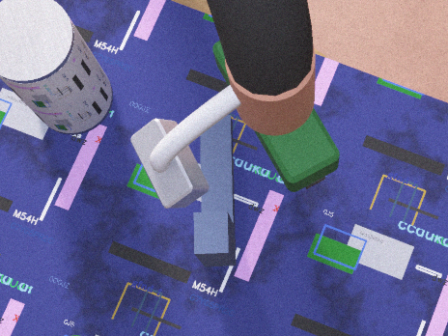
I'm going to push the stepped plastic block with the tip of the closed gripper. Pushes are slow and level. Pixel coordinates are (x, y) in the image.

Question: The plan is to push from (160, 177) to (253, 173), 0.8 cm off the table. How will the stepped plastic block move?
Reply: It slides, and turns clockwise by about 45° (seen from above).
